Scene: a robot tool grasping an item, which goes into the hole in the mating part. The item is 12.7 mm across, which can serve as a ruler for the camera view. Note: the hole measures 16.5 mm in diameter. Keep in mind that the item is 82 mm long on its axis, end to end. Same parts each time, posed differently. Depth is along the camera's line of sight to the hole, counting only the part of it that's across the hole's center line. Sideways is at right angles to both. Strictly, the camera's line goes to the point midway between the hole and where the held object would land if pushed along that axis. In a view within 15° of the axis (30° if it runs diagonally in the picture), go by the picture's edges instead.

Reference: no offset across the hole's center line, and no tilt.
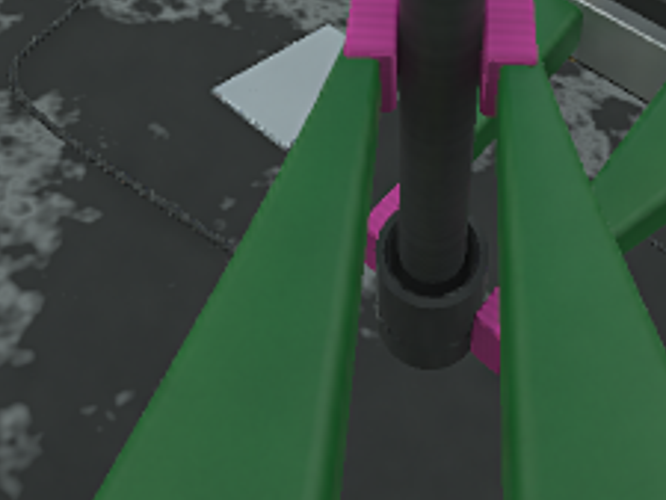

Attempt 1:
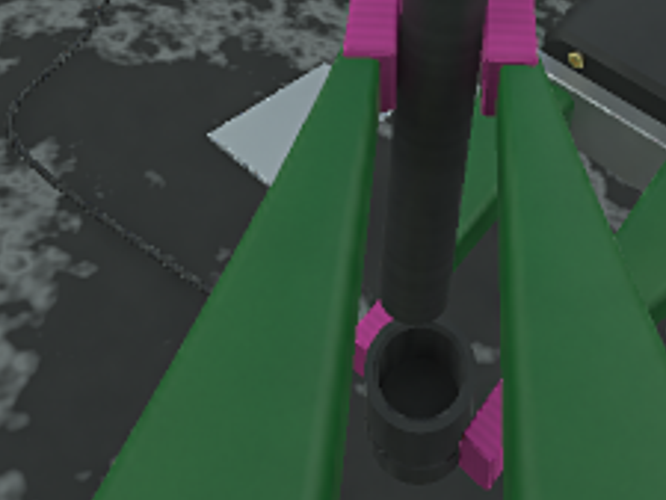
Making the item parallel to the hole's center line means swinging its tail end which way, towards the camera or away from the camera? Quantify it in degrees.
9° towards

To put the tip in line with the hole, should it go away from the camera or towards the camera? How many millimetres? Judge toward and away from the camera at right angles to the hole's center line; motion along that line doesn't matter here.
3.1 mm towards

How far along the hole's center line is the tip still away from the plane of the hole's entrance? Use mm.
21.9 mm

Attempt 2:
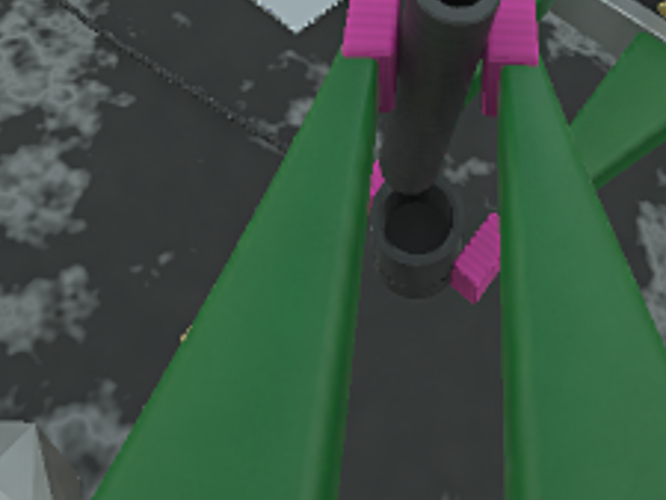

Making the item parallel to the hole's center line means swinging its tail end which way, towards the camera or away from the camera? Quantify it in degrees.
7° away

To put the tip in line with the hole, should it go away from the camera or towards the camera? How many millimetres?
0.7 mm towards

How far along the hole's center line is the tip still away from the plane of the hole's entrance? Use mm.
26.8 mm

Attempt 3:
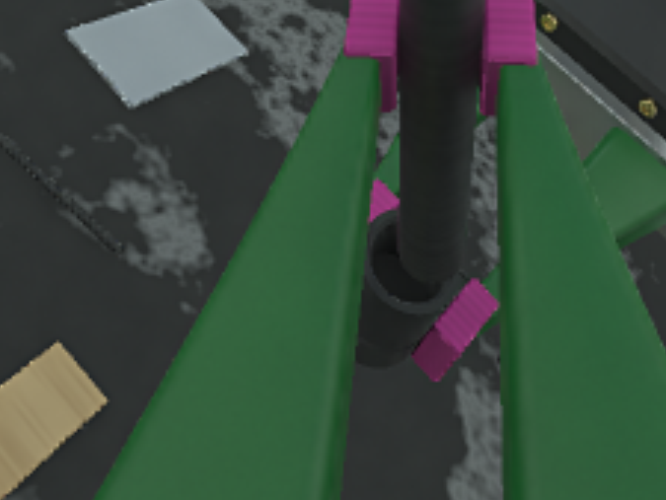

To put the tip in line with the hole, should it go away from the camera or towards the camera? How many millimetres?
4.1 mm away

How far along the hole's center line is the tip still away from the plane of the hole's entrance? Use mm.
12.3 mm

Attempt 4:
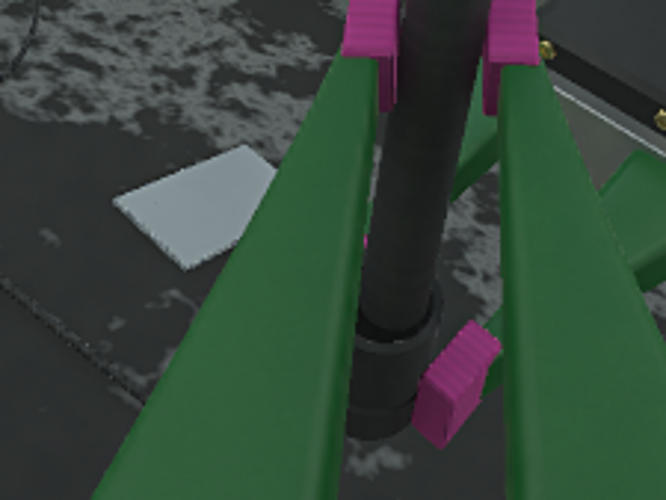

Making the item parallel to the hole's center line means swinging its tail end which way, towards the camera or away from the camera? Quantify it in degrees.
0°

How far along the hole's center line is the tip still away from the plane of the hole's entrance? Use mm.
0.2 mm

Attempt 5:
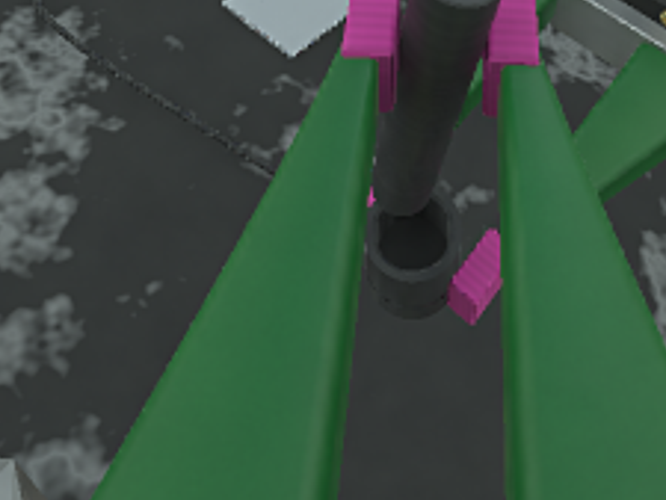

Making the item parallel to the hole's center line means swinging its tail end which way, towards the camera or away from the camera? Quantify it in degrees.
5° away

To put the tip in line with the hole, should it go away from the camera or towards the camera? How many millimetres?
0.6 mm towards

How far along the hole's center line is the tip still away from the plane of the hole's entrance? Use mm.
21.0 mm

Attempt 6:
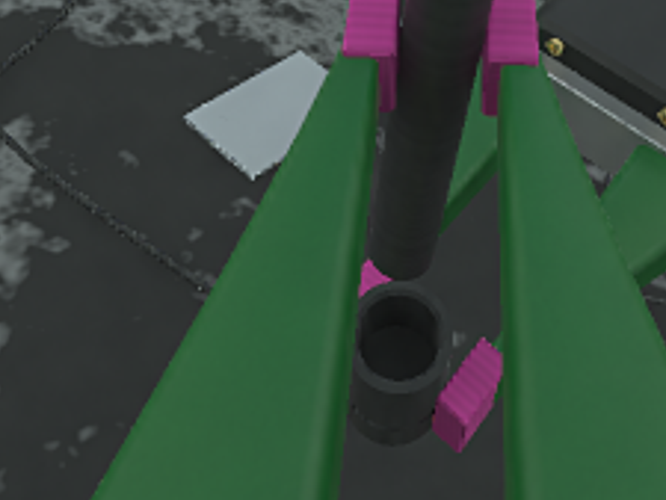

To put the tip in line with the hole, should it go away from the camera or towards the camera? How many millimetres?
5.2 mm towards

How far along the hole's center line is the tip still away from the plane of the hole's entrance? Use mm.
22.0 mm

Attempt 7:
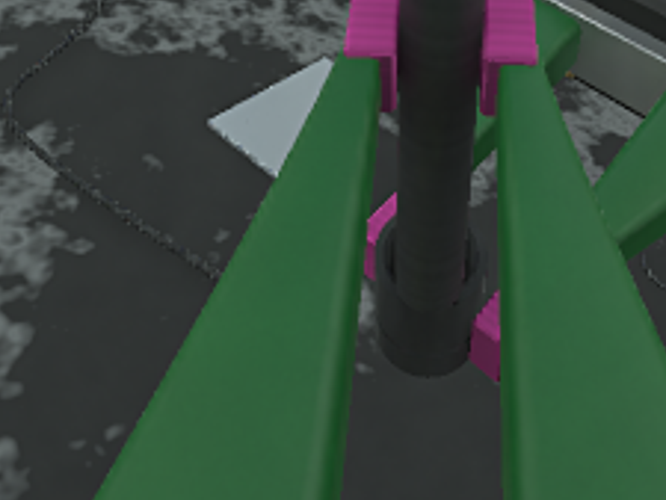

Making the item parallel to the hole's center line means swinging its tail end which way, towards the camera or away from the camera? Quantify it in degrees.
3° towards

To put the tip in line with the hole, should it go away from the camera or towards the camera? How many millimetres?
5.9 mm away

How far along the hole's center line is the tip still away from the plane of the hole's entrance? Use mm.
1.3 mm
